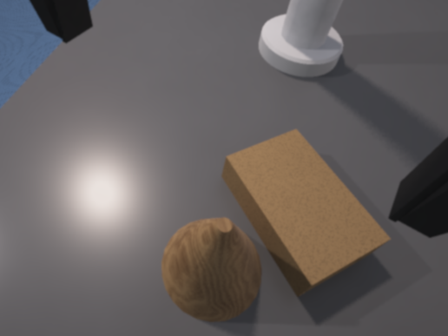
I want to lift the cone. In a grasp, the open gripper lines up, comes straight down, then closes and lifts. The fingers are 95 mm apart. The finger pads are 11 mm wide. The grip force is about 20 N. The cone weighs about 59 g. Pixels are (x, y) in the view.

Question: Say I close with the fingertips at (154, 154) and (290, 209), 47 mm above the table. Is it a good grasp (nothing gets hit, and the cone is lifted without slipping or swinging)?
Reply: No.
